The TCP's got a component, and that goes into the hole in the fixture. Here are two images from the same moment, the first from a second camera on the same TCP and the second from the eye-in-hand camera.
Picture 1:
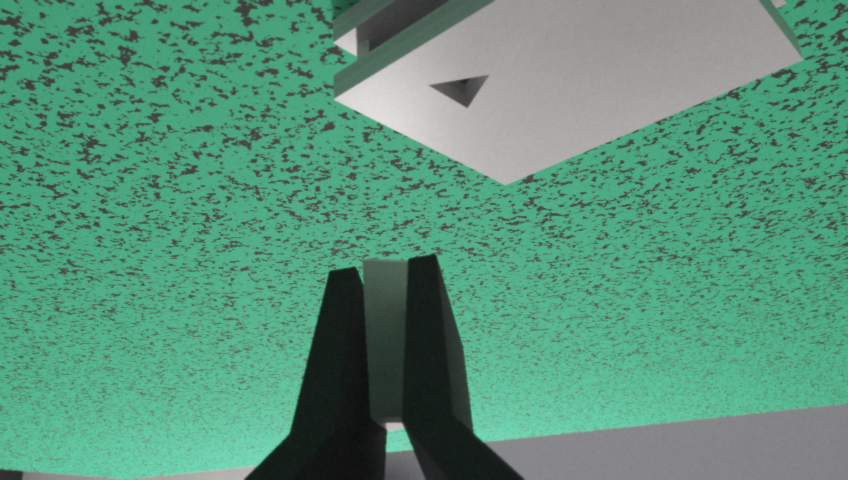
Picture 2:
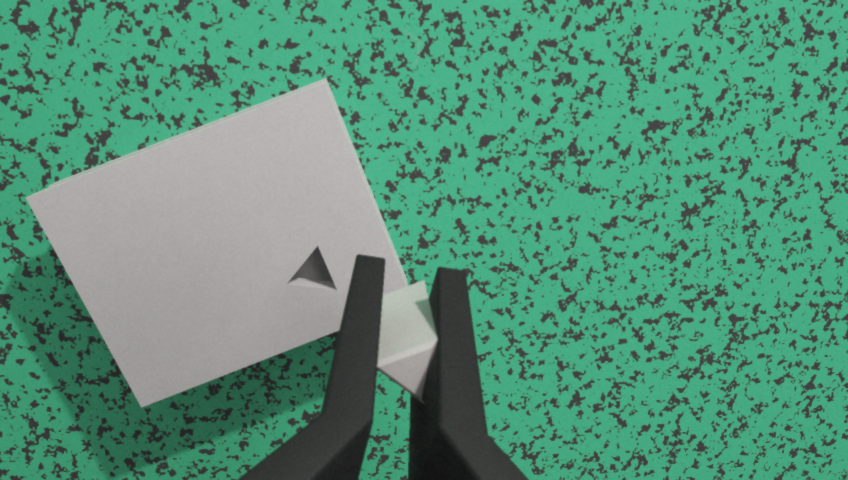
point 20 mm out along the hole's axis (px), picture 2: (310,308)
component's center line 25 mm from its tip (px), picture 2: (410,369)
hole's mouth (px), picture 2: (313,273)
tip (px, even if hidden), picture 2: (402,303)
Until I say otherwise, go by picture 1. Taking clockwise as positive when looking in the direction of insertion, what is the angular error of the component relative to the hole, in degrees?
31°
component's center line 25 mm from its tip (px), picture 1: (398,422)
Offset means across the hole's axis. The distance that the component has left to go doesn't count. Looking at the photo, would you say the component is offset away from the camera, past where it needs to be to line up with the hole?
Yes
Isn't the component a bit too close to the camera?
No
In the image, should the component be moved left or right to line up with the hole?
Right
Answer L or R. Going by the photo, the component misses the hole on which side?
L
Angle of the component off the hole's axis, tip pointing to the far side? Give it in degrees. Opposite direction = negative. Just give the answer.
1
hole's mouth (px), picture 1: (461,89)
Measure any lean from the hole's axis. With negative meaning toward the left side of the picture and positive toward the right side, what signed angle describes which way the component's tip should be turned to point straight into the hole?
+2°
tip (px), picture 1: (387,264)
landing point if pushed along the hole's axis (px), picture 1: (381,120)
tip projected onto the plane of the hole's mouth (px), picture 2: (391,257)
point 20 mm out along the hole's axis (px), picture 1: (471,200)
